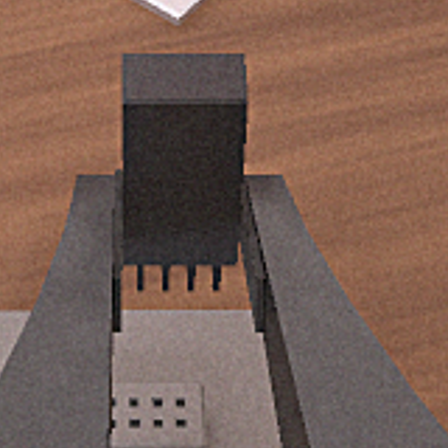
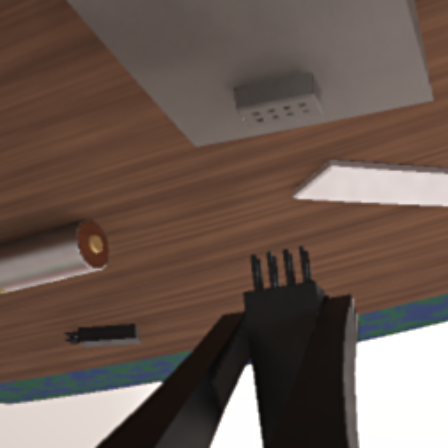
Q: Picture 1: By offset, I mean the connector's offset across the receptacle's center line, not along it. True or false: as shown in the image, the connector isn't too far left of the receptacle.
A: True

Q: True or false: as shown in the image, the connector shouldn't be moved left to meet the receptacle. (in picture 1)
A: False

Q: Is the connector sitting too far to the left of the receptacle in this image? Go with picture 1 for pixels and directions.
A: No

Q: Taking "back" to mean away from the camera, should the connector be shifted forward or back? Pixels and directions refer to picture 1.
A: forward

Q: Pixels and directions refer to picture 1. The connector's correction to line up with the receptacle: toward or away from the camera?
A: Toward
